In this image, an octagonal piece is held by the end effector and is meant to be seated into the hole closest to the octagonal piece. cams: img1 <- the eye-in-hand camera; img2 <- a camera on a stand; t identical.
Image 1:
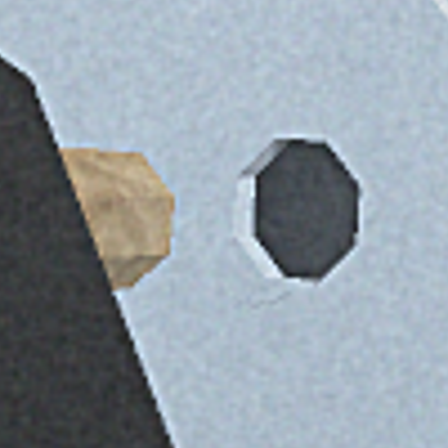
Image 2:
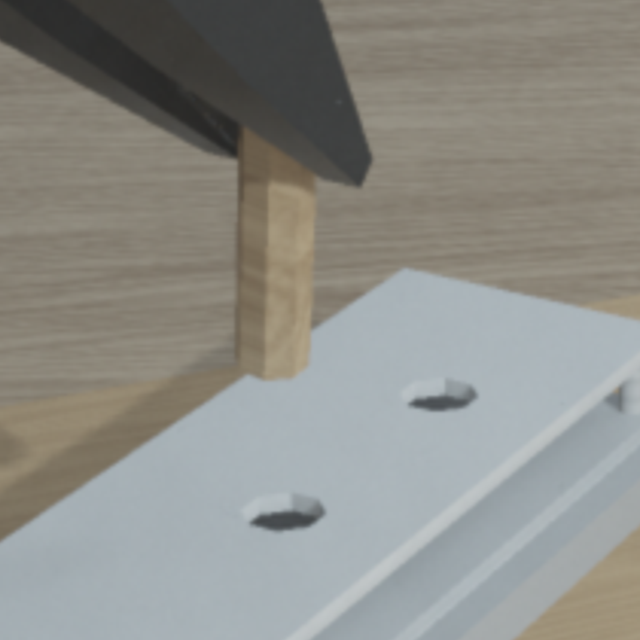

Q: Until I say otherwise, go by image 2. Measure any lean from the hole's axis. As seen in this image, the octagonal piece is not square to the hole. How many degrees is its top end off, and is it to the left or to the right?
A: 2.7 degrees, to the right

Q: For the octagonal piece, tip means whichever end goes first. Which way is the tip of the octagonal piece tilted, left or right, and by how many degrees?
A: Left, 2.7 degrees

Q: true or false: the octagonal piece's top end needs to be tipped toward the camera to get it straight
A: false

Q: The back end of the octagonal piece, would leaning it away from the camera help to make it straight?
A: Yes

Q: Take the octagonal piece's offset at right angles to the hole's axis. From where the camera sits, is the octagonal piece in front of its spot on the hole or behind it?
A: behind

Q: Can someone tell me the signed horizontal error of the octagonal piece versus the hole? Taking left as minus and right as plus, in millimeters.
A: -1.3 mm

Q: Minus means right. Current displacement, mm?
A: 1.3 mm

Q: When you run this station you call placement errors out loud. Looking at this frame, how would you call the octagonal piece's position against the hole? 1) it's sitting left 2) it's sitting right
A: 1
